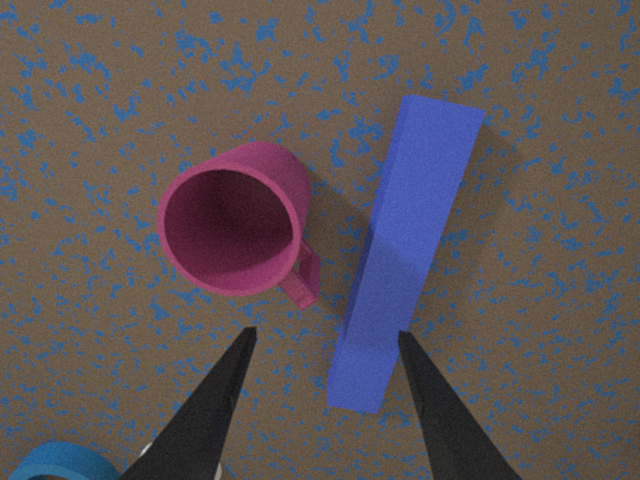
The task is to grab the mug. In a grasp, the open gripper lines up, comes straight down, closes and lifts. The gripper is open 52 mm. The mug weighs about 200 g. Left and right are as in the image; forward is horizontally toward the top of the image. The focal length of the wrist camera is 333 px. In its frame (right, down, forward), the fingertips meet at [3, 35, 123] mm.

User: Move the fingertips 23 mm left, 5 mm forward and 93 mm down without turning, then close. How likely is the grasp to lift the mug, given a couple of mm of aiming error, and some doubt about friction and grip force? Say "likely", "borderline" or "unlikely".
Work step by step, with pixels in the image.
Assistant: Open fingertips: [250, 231] and [333, 233]
Their height above the table: 49 mm
Way in: clear.
The fingers overlap it by 42 mm from their tips.
Width at the pads: 8 mm
Once gripped, the pads press on it head-on.
Weight: about 200 g
Center of mass: [258, 213], 28 mm horizontally from the middle of where it's gripped
The pads can hold that.
Answer: likely
